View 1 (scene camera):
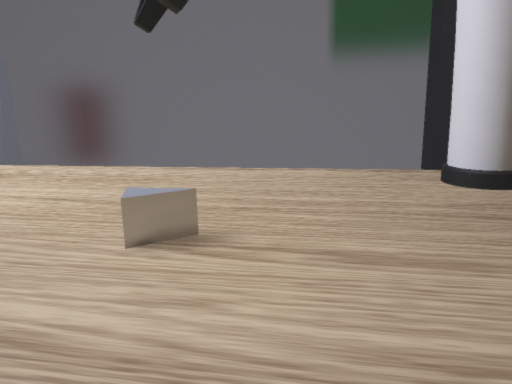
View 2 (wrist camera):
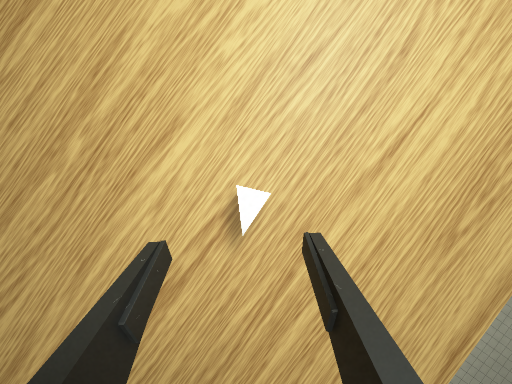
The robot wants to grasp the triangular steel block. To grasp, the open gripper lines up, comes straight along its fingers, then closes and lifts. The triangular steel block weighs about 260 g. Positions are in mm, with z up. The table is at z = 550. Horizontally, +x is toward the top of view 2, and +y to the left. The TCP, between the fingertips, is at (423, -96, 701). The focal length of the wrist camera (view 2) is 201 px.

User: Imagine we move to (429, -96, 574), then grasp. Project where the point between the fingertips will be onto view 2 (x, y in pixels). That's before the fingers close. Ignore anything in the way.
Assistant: (246, 208)

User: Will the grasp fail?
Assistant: No.

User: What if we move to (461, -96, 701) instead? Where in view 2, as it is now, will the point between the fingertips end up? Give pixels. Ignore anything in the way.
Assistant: (235, 167)

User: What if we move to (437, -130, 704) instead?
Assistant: (308, 218)
